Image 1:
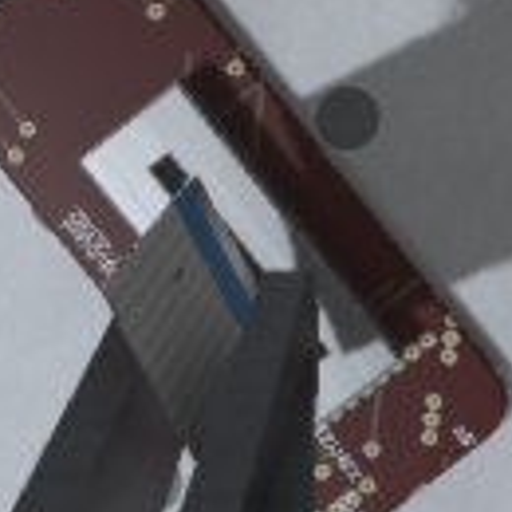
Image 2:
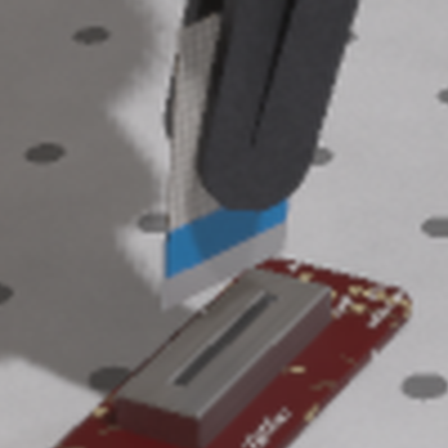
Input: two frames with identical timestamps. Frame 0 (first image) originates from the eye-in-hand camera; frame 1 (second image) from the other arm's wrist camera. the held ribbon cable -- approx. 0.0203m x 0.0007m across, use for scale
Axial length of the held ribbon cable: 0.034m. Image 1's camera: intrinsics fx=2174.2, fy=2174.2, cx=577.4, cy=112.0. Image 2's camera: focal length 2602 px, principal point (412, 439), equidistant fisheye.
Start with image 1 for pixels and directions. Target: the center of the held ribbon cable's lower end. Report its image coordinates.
(251, 283)
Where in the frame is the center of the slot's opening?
(239, 261)
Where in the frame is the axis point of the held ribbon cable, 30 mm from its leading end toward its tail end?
(186, 399)
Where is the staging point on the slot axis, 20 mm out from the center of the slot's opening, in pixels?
(207, 299)
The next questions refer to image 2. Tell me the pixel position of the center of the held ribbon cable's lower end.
(224, 278)
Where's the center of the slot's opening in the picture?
(225, 336)
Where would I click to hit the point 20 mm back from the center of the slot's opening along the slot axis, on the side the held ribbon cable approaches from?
(215, 184)
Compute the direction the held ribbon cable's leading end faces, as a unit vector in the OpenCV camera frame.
[-0.10, 0.83, 0.55]
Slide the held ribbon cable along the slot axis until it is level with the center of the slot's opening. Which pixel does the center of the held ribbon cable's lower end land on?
(227, 327)
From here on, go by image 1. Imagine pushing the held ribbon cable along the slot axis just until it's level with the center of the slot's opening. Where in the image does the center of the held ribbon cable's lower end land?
(260, 271)
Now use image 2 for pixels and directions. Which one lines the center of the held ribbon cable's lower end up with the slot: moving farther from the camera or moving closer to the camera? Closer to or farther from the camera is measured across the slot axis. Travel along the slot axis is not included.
Closer
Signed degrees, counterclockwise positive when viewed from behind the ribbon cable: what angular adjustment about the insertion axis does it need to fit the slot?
+12
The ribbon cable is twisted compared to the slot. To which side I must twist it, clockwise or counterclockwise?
Counterclockwise
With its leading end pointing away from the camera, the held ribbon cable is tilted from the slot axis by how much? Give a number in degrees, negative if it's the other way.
0
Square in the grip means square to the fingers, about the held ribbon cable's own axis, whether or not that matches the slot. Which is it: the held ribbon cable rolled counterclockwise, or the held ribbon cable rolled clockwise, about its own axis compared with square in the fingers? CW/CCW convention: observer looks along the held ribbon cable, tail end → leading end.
Counterclockwise
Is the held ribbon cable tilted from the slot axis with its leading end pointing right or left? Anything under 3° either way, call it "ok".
Left
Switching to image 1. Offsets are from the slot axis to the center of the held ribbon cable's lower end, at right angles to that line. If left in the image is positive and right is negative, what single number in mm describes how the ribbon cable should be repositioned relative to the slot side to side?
+2 mm
